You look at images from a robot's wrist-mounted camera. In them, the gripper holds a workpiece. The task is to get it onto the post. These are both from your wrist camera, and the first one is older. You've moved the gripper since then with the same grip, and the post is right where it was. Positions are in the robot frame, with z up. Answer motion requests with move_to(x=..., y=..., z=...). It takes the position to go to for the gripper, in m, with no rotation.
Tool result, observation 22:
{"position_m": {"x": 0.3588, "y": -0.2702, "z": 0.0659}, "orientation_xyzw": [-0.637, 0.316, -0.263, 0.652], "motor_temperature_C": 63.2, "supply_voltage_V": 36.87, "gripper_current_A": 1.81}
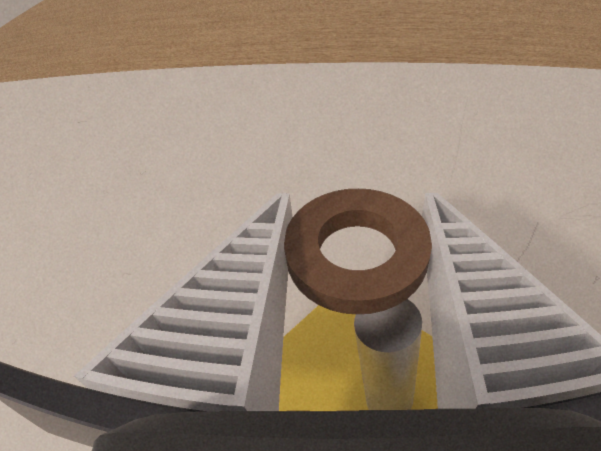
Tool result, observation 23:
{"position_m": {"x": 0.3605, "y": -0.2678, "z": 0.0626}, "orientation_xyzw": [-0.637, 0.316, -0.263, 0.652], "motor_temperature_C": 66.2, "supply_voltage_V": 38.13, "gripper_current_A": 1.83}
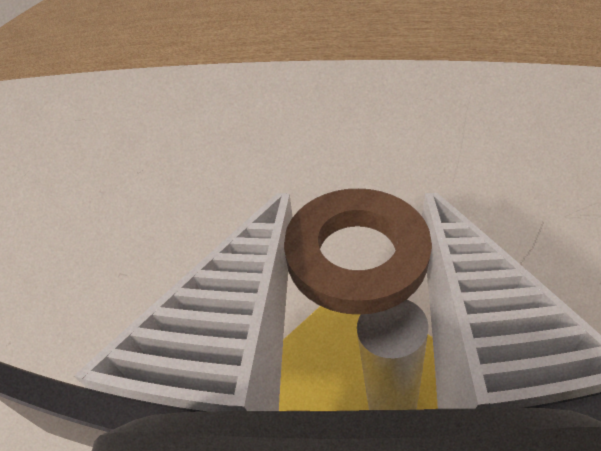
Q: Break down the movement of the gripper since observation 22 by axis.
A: {"x": 0.0017, "y": 0.0024, "z": -0.0033}
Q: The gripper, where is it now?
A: {"x": 0.3605, "y": -0.2678, "z": 0.0626}
